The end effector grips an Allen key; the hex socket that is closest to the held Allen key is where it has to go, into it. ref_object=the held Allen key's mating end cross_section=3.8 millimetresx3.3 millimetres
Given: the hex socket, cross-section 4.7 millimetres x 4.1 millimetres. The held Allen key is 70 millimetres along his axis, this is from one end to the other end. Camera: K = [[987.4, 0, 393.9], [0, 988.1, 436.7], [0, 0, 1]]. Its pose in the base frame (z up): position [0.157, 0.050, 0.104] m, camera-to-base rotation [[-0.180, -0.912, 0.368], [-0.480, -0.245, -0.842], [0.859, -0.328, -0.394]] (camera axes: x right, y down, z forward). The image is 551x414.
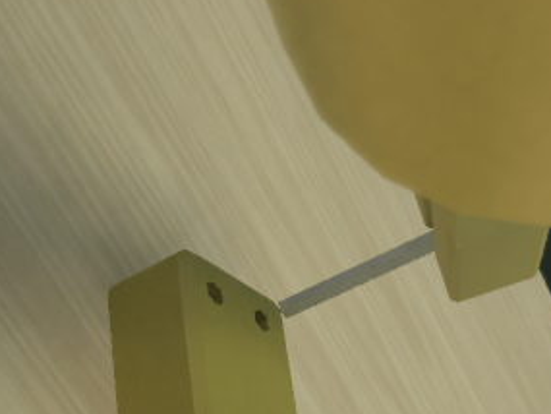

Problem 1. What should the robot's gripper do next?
It's lined up and straight, so guide it straight in.
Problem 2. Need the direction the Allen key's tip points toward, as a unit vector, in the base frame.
[0.01, 0.00, -1.00]
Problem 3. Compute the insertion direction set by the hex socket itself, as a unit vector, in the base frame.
[0.00, 0.00, -1.00]
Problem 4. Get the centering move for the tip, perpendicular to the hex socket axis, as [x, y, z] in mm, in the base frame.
[0.0, 0.0, 0.0]
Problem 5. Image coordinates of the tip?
[283, 309]
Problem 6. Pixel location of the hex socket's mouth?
[261, 320]
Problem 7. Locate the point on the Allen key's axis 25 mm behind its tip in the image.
[401, 255]
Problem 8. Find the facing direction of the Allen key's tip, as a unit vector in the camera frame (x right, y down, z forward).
[-0.86, 0.32, 0.40]
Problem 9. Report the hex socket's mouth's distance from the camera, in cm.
18.6 cm
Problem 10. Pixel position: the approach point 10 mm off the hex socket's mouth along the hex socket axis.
[306, 299]
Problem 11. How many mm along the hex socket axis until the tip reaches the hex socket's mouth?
5 mm
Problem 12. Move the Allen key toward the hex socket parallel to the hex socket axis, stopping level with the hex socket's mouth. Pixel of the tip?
[261, 320]
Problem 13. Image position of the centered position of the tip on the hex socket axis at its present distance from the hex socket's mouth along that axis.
[283, 309]
